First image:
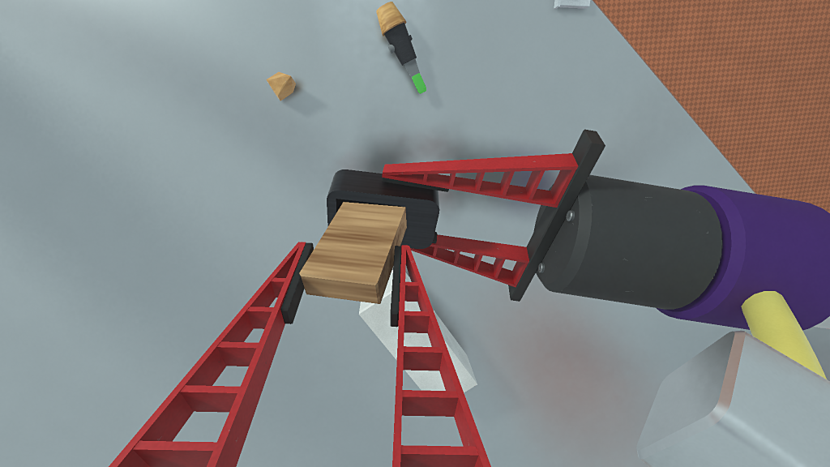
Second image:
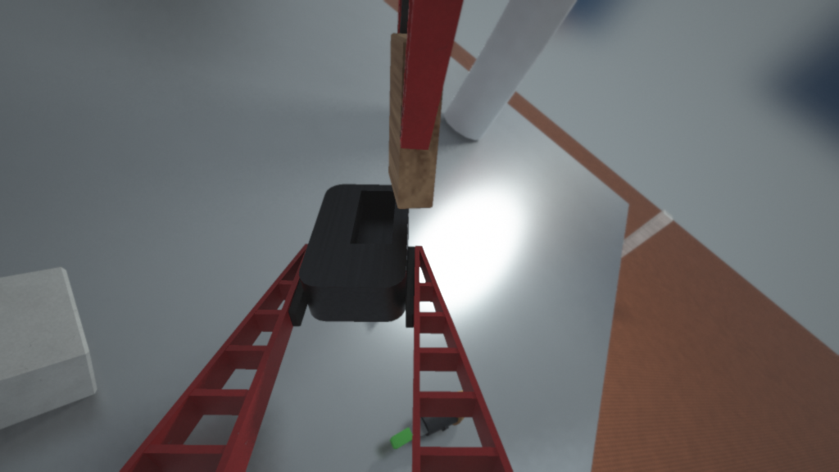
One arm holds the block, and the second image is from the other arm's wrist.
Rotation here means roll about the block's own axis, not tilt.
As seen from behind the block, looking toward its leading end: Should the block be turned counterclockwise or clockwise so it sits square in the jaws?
clockwise
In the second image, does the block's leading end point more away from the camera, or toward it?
away
